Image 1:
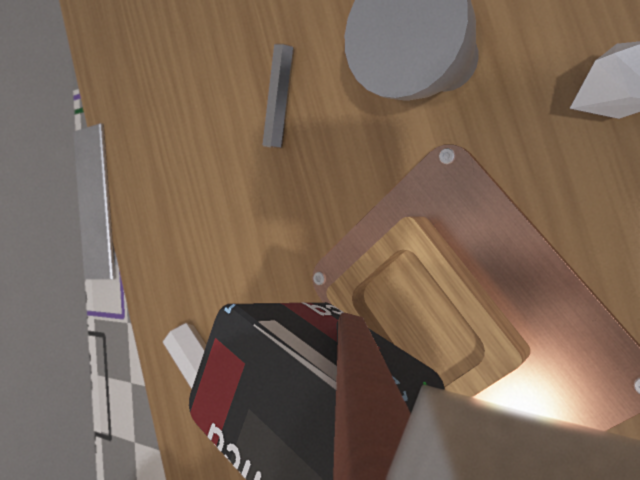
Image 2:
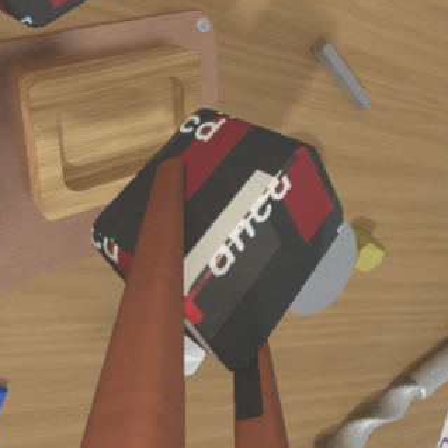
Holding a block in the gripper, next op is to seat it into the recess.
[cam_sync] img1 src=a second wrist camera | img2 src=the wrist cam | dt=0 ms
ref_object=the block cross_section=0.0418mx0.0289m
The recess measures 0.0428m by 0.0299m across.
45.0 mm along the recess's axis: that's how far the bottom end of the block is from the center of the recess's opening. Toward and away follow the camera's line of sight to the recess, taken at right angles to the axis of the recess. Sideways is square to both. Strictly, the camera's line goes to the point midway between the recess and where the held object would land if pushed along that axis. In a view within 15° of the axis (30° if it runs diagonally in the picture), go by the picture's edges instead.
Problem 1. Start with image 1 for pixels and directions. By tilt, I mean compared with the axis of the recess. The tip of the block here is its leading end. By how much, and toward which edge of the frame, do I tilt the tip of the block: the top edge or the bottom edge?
10° toward the top edge

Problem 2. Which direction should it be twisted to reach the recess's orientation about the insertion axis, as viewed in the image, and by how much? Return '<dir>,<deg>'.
clockwise,29

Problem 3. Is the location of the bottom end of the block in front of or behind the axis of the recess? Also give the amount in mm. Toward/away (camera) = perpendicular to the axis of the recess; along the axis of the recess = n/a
In front, 1.5 mm

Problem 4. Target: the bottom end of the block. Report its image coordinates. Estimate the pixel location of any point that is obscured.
(358, 386)

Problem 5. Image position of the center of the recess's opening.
(413, 323)

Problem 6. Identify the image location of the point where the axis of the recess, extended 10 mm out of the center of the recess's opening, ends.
(399, 329)

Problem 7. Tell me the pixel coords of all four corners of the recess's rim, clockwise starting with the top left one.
(346, 296), (406, 242), (492, 355), (420, 403)

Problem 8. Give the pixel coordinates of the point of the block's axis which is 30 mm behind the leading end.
(269, 407)

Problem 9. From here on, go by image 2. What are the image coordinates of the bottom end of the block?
(173, 199)

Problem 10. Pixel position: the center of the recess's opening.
(126, 132)

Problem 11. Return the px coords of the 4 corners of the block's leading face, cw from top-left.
(203, 102), (243, 174), (142, 298), (85, 230)

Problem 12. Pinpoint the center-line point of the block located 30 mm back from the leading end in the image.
(266, 251)

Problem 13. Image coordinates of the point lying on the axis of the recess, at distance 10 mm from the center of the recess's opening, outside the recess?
(140, 142)

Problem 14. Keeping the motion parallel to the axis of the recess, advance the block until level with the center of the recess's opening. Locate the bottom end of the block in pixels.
(100, 139)

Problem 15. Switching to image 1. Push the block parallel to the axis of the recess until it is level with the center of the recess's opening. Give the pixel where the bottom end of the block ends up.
(429, 345)
